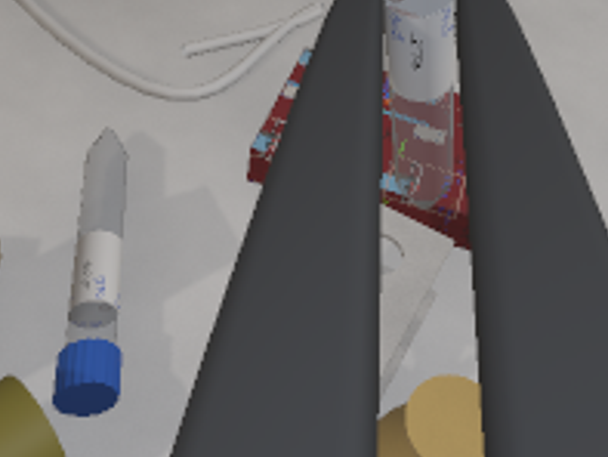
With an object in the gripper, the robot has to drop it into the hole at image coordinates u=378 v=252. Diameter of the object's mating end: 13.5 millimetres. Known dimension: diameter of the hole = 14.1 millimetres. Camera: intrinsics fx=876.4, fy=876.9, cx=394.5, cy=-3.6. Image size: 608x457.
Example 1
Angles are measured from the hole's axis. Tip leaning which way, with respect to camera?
Away from the camera.
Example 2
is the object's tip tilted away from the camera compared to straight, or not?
yes
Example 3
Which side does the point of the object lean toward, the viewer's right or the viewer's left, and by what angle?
The viewer's right, 10°
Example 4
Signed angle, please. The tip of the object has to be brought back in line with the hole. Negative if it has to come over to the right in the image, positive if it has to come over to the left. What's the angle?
10°
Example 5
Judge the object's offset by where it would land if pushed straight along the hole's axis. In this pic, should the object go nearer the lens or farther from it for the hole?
Farther
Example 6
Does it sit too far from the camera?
No.
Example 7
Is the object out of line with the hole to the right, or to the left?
right
